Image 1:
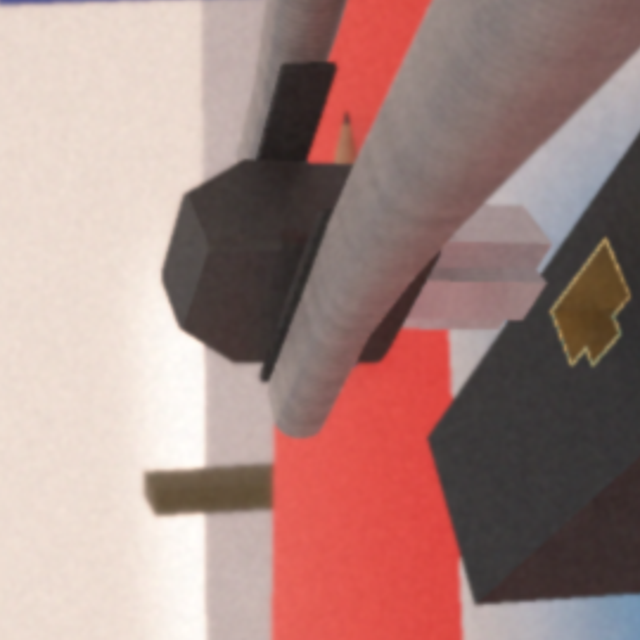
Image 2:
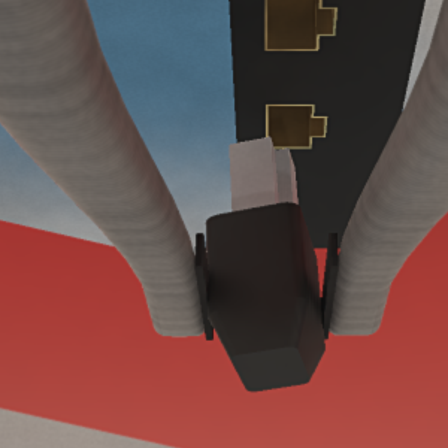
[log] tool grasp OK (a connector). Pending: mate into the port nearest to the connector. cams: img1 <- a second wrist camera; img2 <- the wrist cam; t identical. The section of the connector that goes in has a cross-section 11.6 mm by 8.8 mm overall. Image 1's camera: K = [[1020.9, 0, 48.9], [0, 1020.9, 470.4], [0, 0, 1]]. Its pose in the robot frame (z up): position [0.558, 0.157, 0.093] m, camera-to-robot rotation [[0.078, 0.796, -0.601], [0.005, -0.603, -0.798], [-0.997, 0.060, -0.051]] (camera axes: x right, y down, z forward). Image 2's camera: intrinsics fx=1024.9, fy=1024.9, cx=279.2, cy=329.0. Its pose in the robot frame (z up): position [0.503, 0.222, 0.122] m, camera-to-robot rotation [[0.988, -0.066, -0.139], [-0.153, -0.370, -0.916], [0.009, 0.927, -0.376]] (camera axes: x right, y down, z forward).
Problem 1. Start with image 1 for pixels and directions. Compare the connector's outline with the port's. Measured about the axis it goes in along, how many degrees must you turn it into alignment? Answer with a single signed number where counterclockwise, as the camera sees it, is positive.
-12.5 degrees

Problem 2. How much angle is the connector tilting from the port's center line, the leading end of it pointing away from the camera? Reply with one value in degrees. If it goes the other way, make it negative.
9.2

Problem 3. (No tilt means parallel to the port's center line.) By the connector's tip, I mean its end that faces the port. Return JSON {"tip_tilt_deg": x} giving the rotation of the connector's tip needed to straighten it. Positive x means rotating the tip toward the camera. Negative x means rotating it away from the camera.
{"tip_tilt_deg": 9.2}

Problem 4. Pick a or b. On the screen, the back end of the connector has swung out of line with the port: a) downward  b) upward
b

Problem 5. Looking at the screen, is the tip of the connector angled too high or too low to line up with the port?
Too low

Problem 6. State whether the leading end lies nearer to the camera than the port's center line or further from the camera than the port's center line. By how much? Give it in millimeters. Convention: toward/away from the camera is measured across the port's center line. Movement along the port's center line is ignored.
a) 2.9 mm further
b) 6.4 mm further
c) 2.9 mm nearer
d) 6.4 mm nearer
a
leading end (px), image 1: (513, 268)
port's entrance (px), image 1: (588, 304)
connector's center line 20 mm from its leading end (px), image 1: (345, 265)
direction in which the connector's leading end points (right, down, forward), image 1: [0.98, -0.03, 0.22]
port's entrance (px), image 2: (289, 127)
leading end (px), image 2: (258, 163)
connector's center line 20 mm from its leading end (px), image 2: (264, 265)
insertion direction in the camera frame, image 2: [-0.01, -0.93, 0.38]
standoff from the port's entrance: 6.9 mm
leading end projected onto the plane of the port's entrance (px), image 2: (258, 126)
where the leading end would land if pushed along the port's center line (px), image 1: (574, 265)
